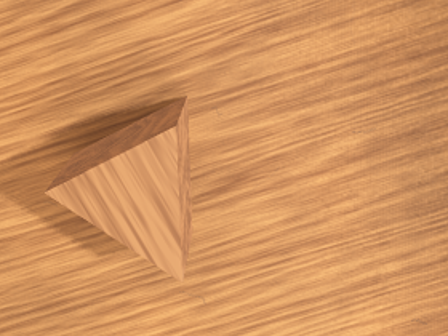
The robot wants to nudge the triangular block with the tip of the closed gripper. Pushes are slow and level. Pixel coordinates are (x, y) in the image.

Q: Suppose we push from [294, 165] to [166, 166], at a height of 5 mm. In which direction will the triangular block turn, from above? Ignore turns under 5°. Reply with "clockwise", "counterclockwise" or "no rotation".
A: no rotation
